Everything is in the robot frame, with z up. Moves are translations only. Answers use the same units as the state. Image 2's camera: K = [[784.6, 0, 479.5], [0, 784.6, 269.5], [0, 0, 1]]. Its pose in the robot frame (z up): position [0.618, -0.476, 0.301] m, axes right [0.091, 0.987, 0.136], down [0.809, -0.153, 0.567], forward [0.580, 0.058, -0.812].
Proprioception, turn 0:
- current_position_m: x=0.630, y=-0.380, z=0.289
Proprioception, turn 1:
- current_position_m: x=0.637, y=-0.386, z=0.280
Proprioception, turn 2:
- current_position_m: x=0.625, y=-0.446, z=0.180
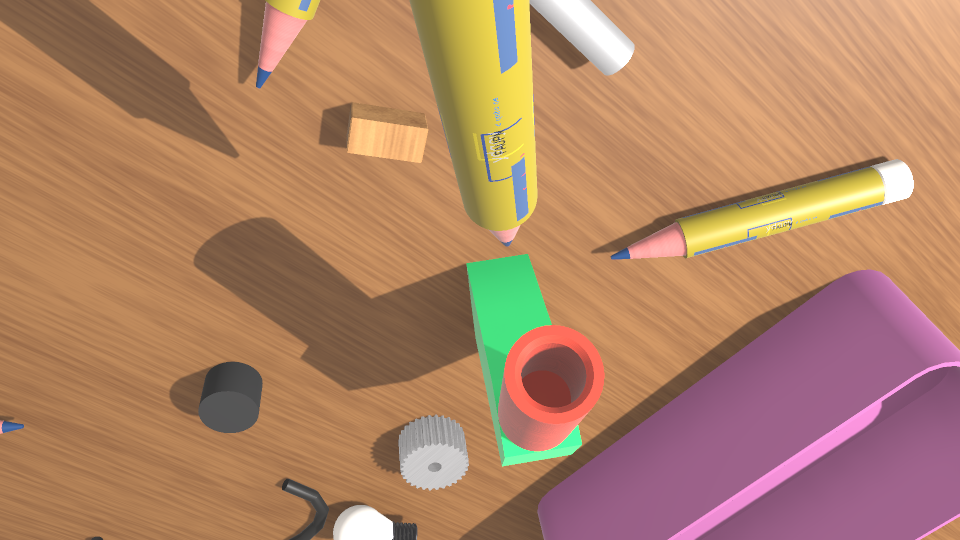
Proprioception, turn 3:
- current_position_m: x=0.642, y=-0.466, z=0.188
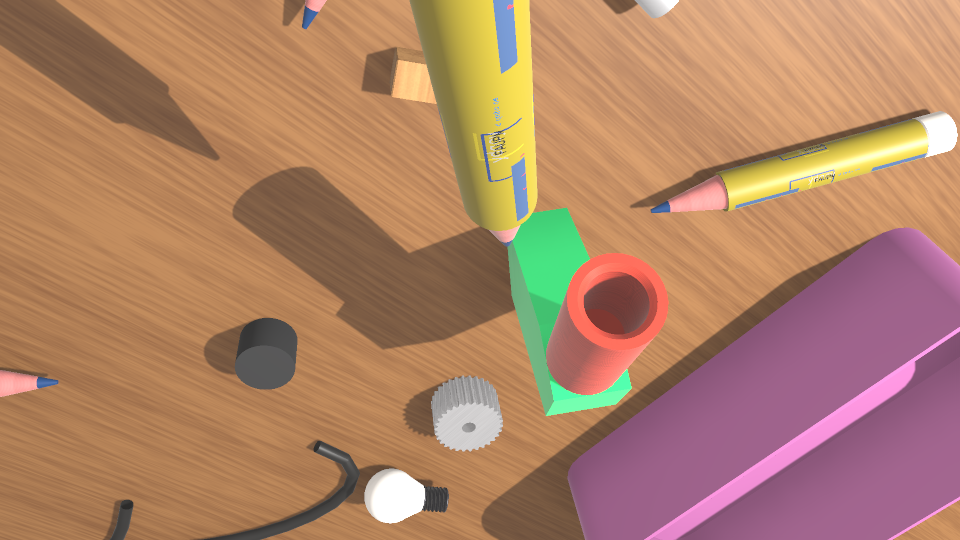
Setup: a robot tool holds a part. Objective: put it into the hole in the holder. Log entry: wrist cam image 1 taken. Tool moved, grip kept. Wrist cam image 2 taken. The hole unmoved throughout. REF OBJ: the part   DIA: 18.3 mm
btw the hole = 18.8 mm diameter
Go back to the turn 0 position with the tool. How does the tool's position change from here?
x=-0.012, y=0.086, z=0.101
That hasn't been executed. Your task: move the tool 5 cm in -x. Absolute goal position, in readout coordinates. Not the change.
x=0.592, y=-0.466, z=0.188
